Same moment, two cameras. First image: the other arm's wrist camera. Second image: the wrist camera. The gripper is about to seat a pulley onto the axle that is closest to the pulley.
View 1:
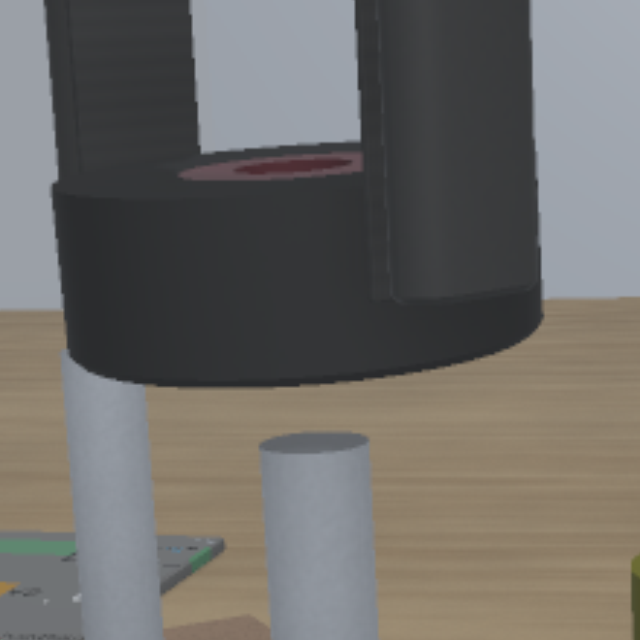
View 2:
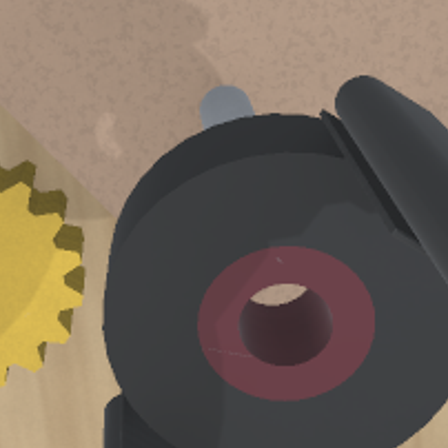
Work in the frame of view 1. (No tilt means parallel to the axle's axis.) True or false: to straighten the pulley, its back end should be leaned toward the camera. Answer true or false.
false
